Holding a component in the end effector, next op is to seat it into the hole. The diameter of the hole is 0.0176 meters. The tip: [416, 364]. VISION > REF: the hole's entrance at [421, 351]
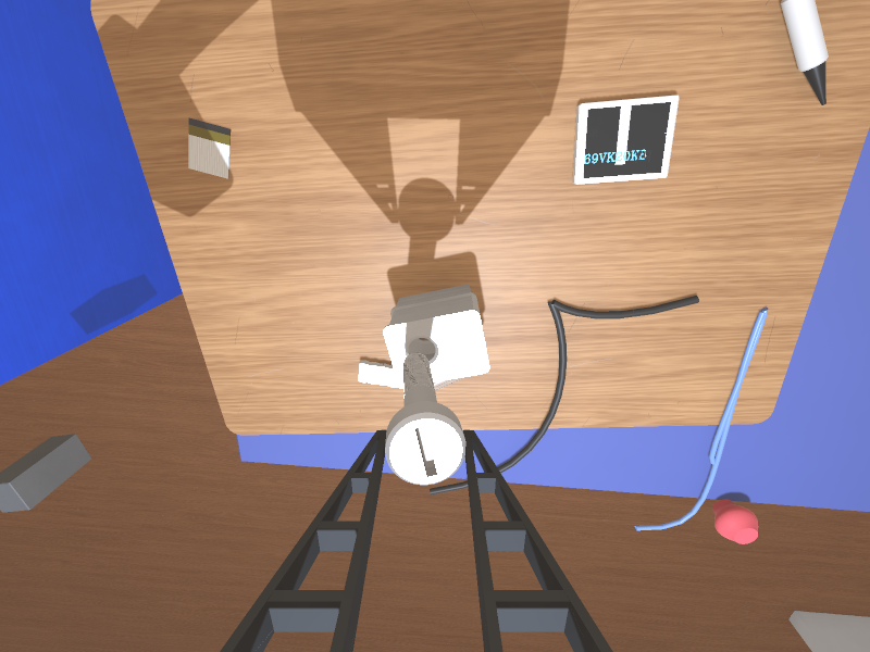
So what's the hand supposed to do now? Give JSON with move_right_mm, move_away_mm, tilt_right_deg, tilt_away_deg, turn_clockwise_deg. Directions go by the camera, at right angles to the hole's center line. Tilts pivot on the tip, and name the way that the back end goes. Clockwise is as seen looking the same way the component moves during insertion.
{"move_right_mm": 2.1, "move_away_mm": -2.9, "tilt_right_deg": -6, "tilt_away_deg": 10, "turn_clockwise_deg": 0}
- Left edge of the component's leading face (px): [404, 362]
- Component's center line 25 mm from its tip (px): [417, 380]
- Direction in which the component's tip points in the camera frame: [-0.09, -0.24, 0.97]
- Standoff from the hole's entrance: 12.9 mm
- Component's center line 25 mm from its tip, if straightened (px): [412, 386]
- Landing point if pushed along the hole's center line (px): [417, 354]
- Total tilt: 11.6 degrees
